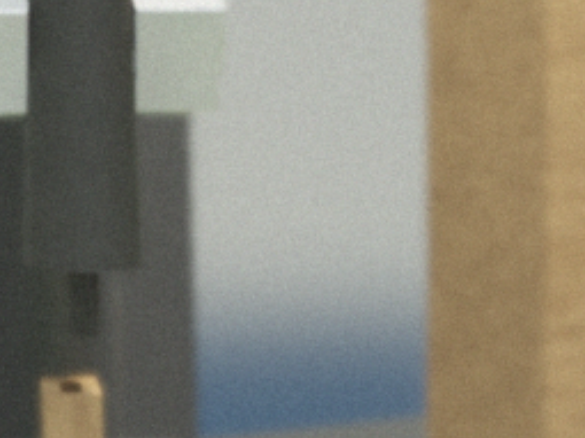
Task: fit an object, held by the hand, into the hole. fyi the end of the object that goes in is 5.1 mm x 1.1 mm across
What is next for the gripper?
Twist the object 20° clockwise, as seen from its tail end. Move the object 1.2 mm left and 2.8 mm farther from the camera. Then guide it straight in.

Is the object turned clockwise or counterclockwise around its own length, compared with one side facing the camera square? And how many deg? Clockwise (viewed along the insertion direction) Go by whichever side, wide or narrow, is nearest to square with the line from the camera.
counterclockwise, 24°

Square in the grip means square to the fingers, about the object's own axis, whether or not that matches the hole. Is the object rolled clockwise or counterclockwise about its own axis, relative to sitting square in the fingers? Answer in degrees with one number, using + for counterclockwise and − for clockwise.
20

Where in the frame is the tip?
(84, 334)

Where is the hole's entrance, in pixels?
(70, 386)

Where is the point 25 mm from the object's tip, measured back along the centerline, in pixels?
(79, 35)

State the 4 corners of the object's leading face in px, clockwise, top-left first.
(66, 331), (78, 330), (101, 338), (90, 339)

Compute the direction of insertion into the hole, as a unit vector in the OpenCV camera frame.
[0.01, 0.99, 0.16]

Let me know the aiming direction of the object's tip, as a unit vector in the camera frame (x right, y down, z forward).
[0.02, 0.99, 0.16]

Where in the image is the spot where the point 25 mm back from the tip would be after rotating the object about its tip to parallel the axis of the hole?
(80, 35)
